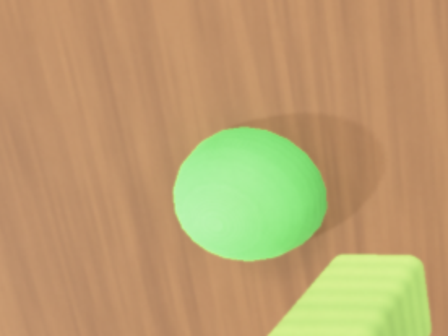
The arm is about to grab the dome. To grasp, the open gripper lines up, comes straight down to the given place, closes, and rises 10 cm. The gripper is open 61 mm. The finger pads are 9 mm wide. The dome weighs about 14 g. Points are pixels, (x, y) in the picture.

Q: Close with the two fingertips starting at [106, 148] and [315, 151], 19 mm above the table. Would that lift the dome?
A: No
